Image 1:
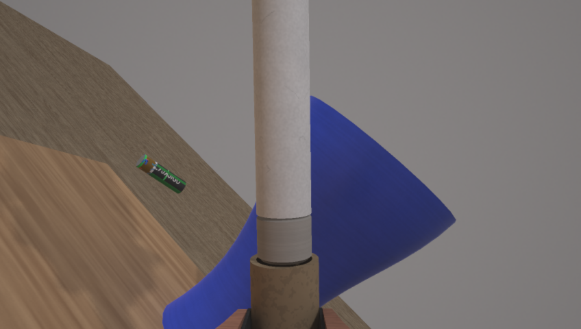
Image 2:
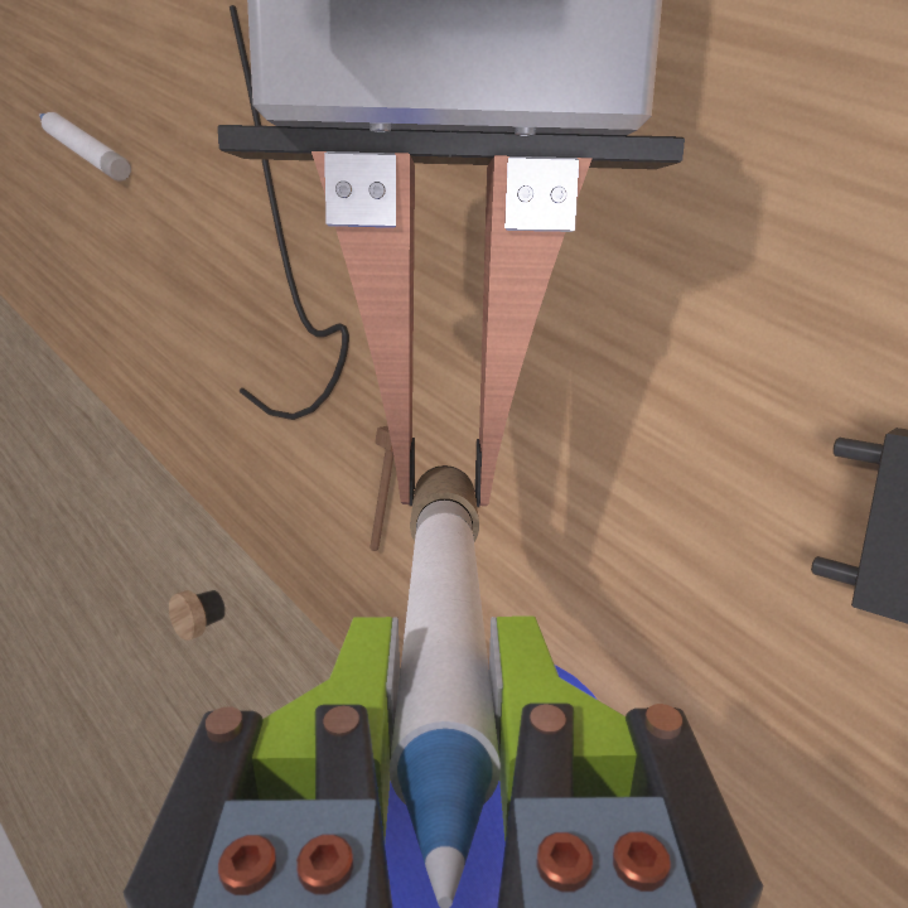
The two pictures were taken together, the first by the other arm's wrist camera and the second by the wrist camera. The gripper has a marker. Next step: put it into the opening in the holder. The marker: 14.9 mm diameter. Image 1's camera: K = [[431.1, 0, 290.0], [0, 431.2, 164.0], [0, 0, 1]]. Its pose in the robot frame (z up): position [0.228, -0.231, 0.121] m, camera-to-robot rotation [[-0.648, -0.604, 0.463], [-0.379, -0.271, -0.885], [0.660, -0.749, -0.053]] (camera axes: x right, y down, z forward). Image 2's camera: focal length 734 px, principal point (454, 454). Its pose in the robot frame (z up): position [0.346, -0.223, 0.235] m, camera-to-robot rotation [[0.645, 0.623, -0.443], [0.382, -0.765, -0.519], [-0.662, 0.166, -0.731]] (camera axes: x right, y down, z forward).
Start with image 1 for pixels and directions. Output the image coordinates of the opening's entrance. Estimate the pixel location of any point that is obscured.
(284, 258)
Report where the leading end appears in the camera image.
(284, 258)
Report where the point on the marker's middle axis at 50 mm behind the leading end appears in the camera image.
(281, 73)
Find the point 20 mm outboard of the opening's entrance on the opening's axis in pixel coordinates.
(283, 185)
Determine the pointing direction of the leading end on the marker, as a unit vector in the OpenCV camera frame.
[0.02, 1.00, 0.07]
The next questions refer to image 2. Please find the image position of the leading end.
(444, 525)
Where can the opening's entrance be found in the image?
(444, 525)
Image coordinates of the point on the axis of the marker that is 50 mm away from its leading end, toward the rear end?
(444, 604)
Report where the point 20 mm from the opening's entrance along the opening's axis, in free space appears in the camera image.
(444, 552)
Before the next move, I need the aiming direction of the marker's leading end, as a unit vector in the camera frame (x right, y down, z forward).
[-0.01, -0.23, 0.97]
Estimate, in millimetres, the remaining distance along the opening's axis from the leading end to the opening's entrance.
0 mm
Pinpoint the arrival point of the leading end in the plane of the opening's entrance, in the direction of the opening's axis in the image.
(444, 525)
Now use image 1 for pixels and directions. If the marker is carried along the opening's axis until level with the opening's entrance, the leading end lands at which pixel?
(284, 258)
